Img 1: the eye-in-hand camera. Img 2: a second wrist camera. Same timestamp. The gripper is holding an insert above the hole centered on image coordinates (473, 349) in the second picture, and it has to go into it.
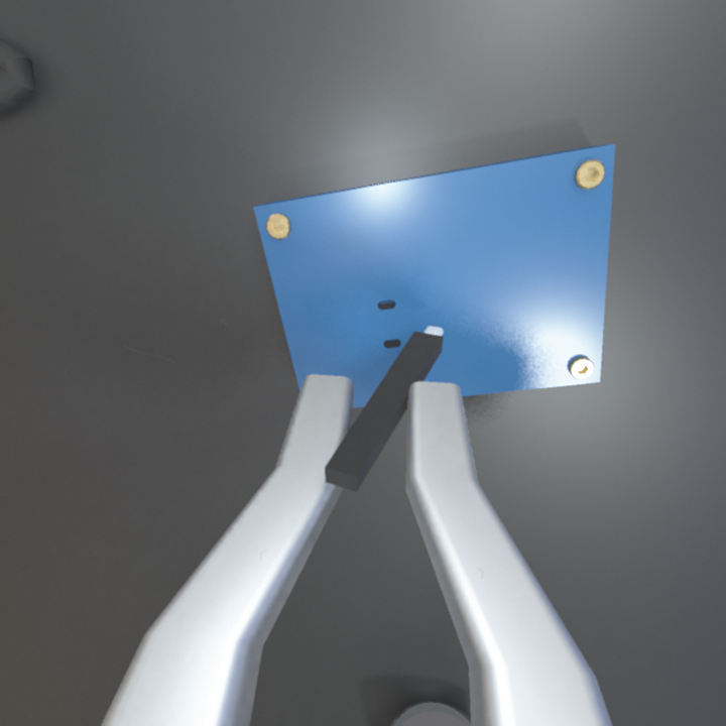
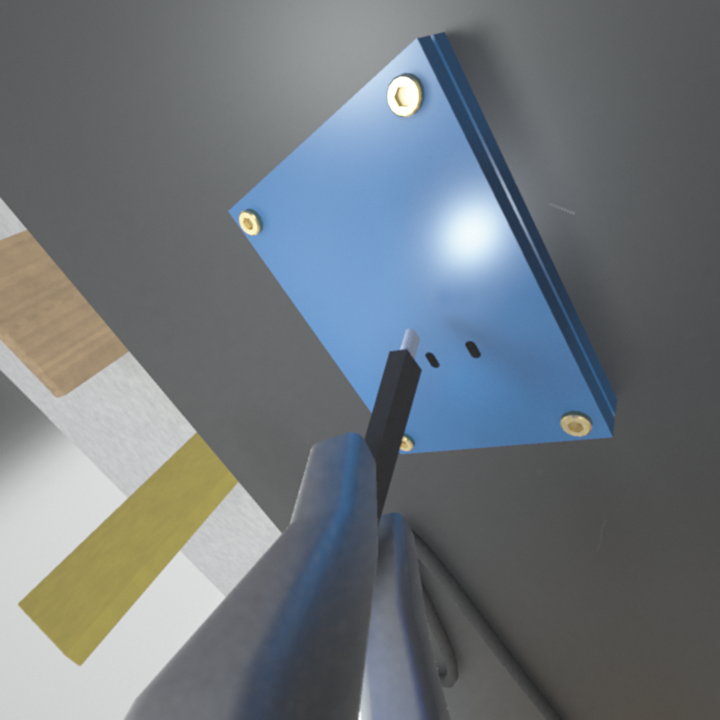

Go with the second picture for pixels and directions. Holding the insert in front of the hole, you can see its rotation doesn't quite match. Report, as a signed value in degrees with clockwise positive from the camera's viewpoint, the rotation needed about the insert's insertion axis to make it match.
-12 degrees

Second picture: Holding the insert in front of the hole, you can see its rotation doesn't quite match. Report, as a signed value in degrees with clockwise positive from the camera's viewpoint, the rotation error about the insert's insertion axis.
+12 degrees

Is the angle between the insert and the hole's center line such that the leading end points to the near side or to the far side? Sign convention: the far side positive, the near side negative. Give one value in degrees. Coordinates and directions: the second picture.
-10

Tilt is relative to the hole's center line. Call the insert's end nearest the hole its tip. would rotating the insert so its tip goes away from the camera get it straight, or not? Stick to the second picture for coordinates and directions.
yes

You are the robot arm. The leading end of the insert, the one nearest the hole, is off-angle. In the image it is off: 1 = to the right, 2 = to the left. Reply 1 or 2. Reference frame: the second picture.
2

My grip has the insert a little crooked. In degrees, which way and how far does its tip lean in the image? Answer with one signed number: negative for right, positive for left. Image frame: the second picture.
15°

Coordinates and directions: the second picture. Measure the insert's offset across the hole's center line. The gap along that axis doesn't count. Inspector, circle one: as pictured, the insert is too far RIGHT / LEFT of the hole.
Left

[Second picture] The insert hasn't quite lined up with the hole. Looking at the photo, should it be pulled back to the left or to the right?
It should be pulled back to the right.

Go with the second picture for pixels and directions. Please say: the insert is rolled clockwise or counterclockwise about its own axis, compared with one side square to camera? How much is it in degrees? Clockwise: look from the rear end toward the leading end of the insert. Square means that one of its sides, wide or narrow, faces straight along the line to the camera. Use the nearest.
36 deg counterclockwise

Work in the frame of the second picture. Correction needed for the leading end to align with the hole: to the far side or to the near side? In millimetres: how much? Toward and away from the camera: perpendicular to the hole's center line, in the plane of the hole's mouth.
2.2 mm to the far side
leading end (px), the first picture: [434, 330]
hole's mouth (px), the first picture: [392, 343]
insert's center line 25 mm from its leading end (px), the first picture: [406, 375]
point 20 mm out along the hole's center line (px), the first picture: [391, 375]
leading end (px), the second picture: [413, 334]
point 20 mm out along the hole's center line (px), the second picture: [442, 407]
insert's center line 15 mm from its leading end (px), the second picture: [396, 393]
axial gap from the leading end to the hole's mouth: 8.5 mm
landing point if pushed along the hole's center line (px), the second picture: [427, 314]
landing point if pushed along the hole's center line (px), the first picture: [432, 319]
